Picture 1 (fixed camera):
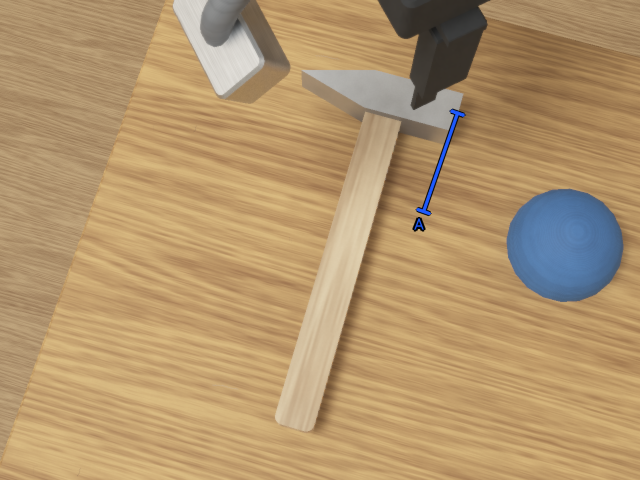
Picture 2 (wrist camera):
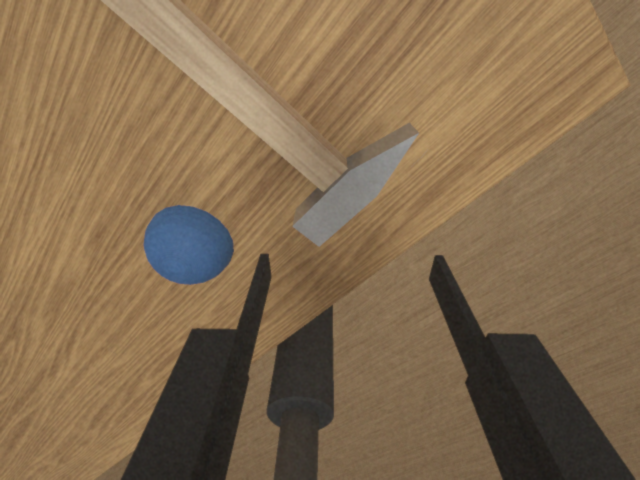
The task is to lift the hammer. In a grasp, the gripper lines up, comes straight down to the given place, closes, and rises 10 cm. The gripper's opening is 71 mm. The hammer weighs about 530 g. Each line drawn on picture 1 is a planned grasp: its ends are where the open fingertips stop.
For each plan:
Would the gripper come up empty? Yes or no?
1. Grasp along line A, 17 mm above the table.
Yes
